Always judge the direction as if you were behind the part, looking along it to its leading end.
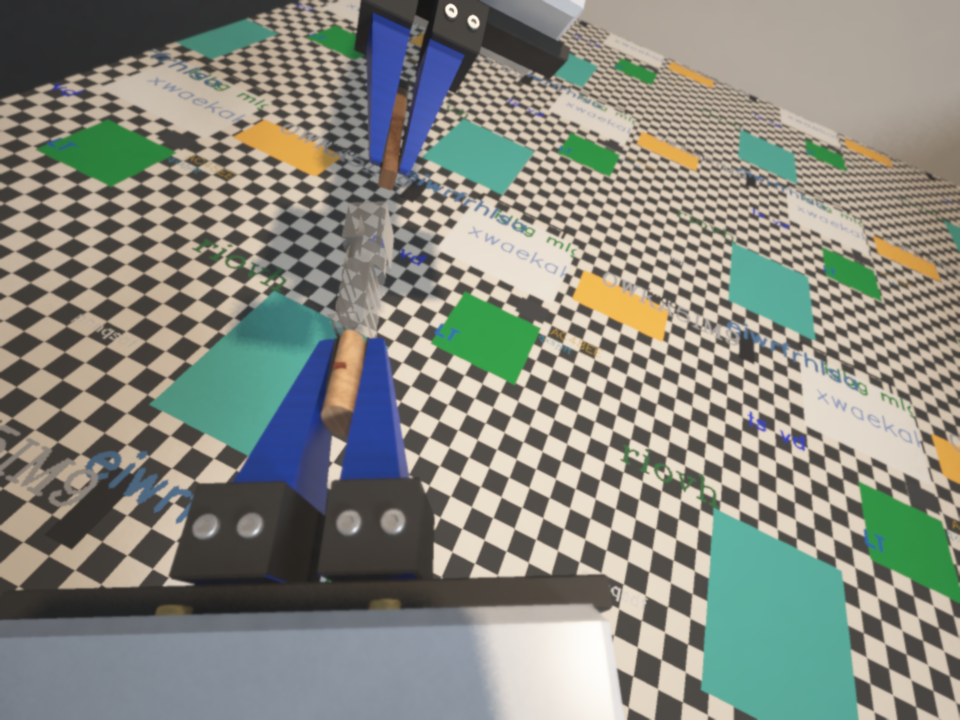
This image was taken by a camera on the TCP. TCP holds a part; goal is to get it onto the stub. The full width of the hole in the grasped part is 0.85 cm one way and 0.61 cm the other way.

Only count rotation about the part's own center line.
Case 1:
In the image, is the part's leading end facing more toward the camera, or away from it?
Away
